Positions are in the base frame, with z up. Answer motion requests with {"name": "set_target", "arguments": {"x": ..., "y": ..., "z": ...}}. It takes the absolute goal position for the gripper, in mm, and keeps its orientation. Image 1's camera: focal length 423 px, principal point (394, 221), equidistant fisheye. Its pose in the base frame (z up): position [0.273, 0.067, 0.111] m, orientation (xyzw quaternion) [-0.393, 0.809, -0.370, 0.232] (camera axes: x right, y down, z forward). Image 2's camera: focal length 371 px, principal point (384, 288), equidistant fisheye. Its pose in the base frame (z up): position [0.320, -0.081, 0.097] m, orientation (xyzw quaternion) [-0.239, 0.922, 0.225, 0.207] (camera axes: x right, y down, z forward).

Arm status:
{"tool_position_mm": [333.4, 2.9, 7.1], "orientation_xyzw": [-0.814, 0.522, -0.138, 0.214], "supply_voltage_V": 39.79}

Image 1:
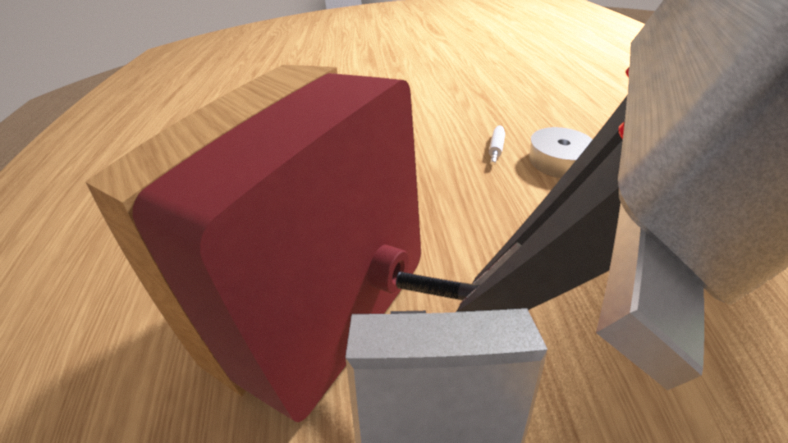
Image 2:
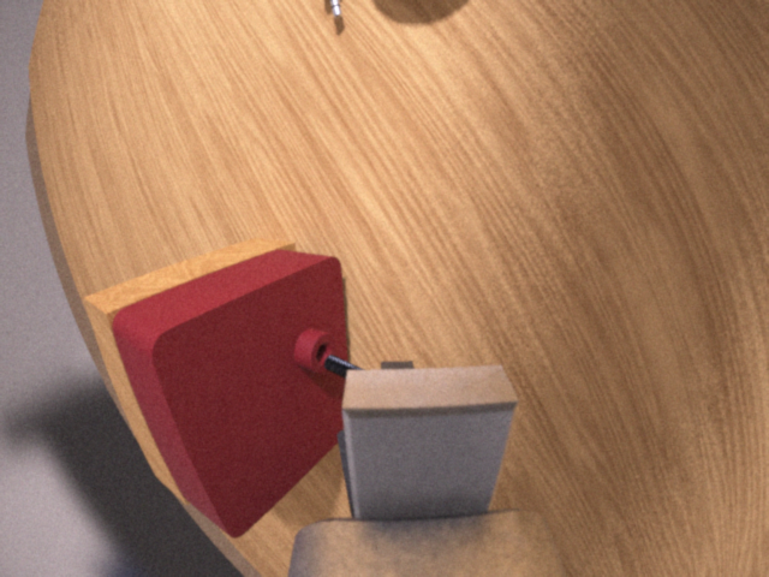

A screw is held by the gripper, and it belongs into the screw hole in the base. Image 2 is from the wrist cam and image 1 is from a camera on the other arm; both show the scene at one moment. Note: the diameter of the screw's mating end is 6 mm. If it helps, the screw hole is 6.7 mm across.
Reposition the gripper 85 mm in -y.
{"name": "set_target", "arguments": {"x": 333.4, "y": -82.1, "z": 7.1}}
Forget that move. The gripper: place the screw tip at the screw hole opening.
{"name": "set_target", "arguments": {"x": 336.6, "y": 1.1, "z": 7.2}}
